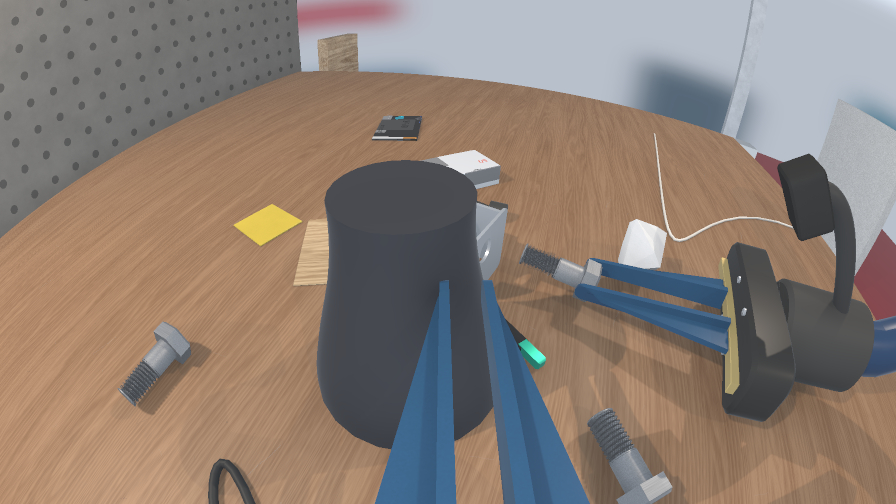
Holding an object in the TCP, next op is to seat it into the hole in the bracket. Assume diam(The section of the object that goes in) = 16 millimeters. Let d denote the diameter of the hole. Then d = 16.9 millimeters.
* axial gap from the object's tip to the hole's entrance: 18.4 mm
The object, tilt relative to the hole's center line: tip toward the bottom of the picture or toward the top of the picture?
up
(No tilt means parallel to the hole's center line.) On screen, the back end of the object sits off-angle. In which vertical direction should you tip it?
Up
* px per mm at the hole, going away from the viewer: 0.5
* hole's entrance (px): (485, 250)
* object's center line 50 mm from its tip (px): (588, 281)
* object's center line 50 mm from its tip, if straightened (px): (590, 278)
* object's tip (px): (522, 253)
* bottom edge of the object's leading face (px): (518, 262)
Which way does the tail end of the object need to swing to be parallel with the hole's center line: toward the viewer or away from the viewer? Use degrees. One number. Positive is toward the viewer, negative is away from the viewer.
9
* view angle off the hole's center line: 73°
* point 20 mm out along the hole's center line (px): (514, 261)
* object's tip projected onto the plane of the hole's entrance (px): (498, 244)
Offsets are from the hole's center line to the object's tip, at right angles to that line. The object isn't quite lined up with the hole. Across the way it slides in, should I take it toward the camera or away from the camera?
toward
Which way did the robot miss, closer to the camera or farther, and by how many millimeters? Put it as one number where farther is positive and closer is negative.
+25.8 mm
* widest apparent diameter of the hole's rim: 26 px
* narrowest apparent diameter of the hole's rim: 8 px
